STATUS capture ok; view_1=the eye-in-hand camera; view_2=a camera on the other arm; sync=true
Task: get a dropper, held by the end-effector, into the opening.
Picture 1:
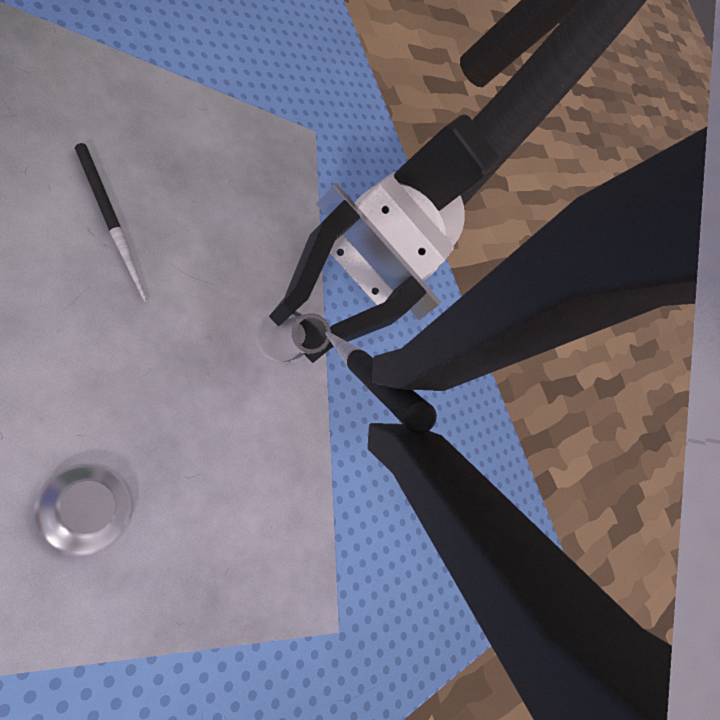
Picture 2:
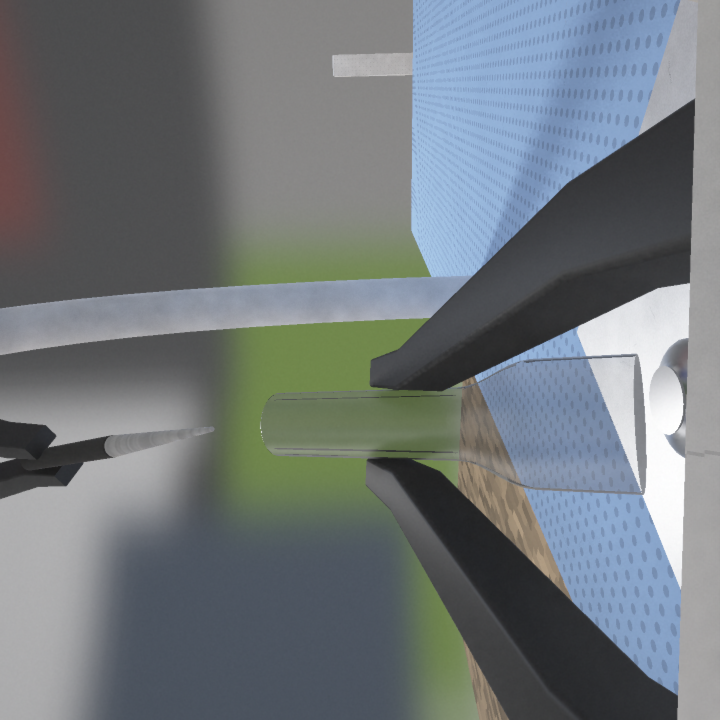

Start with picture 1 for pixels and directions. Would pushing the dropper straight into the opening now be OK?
Not yet. Swing the dropper's rear end 11° toward the top of the picture, pivoting on its tip. Then push it straight in.
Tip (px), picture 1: [327, 333]
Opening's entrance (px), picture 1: [311, 333]
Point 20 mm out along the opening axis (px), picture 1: [321, 332]
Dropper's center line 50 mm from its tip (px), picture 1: [357, 360]
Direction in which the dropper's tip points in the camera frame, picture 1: [-0.24, -0.21, 0.95]
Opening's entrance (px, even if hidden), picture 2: [278, 424]
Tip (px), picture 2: [212, 429]
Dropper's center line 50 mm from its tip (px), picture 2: [115, 445]
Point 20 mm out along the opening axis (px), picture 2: [222, 424]
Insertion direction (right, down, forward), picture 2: [0.88, -0.05, -0.47]
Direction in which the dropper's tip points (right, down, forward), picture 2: [0.79, -0.18, -0.59]
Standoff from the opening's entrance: 22.7 mm
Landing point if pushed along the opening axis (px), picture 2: [276, 429]
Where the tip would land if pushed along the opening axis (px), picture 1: [315, 333]
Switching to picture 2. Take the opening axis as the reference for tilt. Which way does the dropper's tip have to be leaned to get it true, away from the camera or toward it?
Away
